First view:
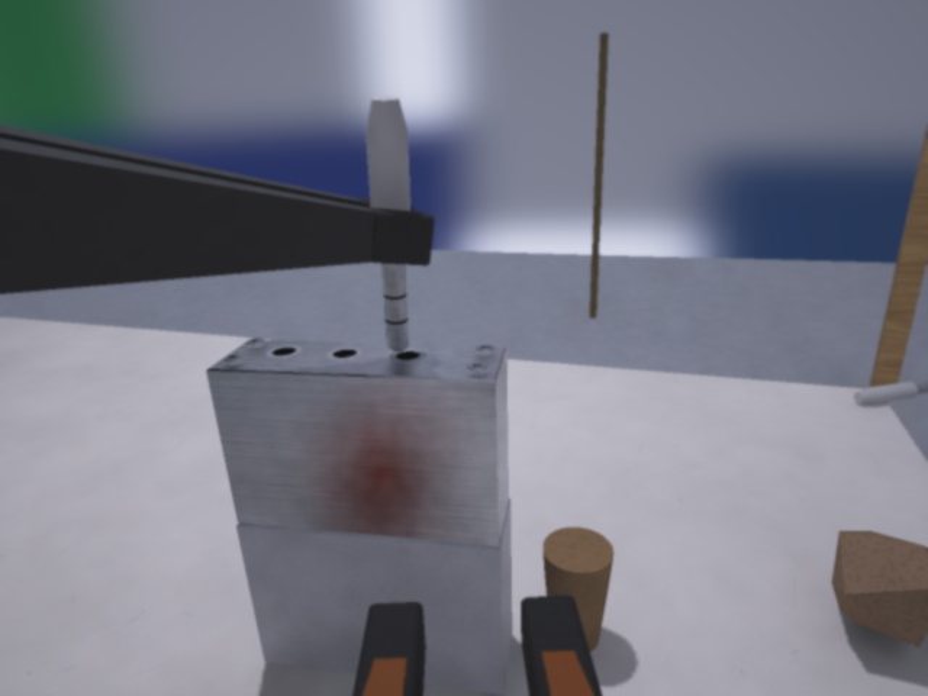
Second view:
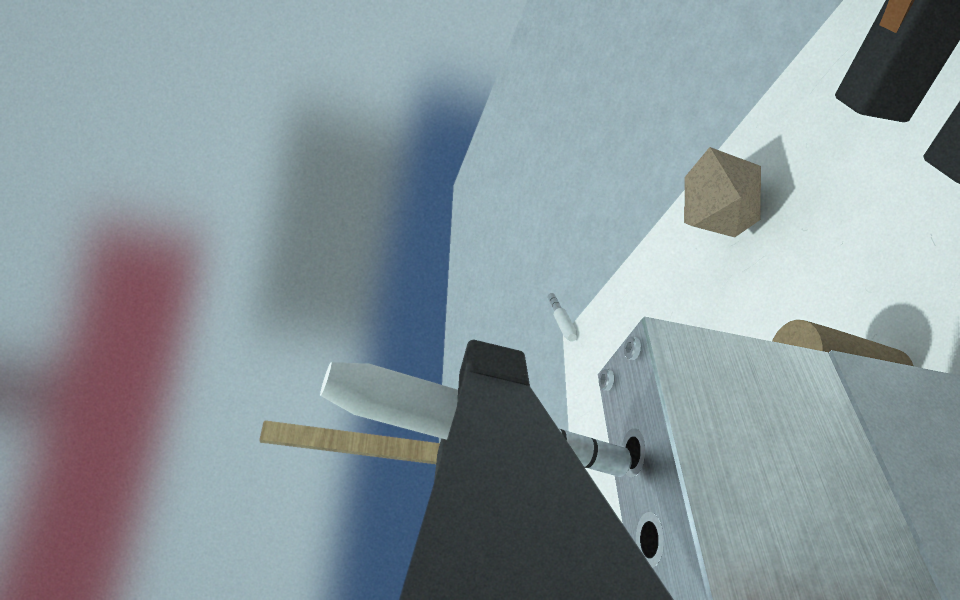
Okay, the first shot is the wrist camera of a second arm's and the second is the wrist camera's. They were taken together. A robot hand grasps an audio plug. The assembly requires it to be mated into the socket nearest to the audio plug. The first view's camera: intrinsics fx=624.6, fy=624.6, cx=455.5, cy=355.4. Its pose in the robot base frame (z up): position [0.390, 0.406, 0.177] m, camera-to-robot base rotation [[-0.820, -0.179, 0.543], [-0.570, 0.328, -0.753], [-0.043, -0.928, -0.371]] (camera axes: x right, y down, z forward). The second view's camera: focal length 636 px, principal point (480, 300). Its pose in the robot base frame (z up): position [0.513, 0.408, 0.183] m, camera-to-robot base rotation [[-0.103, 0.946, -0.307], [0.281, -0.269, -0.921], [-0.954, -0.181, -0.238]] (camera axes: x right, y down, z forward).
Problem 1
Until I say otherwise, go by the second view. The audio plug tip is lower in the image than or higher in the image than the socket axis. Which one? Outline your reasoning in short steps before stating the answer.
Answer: Tip at (625, 463), socket at (632, 452)
Gap along the axis ≈ 2.2 mm
Pushed straight in, it lands at (634, 464)
Its miss has a component of 11.4 px toward the bottom of the picture
Scale that way ≈ 4.68 px/mm
Offset = 11.4 / 4.68 = 2.4 mm
Answer: lower
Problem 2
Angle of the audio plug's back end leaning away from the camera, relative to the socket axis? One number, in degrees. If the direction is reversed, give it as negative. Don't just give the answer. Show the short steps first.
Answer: If it were straight, the audio plug would be seen about 62° from end-on
It's seen about 58° from end-on
Its back end leans 62 - 58 = 4° nearer to the camera, so its tip points further from the camera
Answer: -4
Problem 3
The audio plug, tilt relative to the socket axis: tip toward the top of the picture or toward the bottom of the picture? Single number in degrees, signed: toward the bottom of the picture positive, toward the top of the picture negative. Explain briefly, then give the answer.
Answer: Tip at (625, 463)
50 mm back along its center line: (408, 402)
If it were straight, that would be at (398, 432)
The difference has a component of 31.6 px toward the top of the picture
At about 5.19 px/mm, that's 31.6 / 5.19 = 6.1 mm
Its back end leans asin(6.1 / 50) = 7° that way, so its tip points toward the bottom of the picture
Answer: 7
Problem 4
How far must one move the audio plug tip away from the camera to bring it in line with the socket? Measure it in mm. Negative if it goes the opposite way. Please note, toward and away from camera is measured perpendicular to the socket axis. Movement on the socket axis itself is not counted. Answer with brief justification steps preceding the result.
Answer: The second view: tip at (625, 463), socket at (632, 452)
The first view: tip at (397, 348), socket at (407, 355)
Let g be the gap along the axis, d the offset away from the second view's camera, and s the offset downward in the second view
s ≈ 2.4 mm
In the second view it looks 1.3 mm out along the axis: 0.88 g + 0.48 d = 1.3
In the first view it looks -2.7 mm across the axis (right is positive): 0.73 d - 0.69 s = -2.7
Solving: g = 2.3 mm, d = -1.4 mm
Answer: 1.4
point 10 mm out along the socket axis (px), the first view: (405, 322)
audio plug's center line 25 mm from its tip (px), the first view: (393, 265)
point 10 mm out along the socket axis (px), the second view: (591, 446)
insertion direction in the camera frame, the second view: [0.95, 0.18, 0.24]
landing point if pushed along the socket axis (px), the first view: (398, 355)
